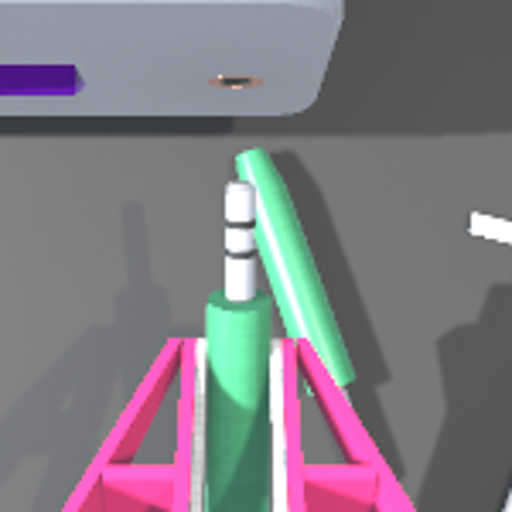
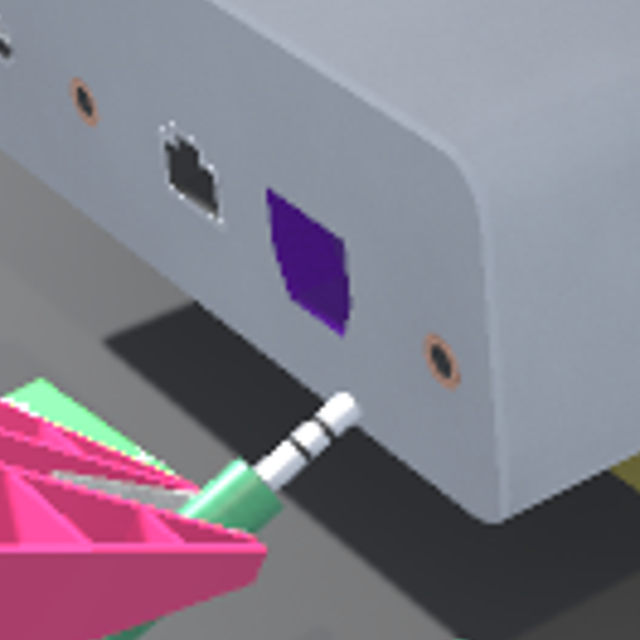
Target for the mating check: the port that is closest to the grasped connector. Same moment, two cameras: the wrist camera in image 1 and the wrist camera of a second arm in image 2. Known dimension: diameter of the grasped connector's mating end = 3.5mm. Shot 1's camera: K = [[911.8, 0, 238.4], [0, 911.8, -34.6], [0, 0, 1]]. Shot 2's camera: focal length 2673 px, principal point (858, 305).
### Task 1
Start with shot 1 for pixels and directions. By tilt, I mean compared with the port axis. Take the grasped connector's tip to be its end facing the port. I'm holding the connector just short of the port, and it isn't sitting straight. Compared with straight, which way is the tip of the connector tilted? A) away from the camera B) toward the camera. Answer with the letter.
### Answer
B
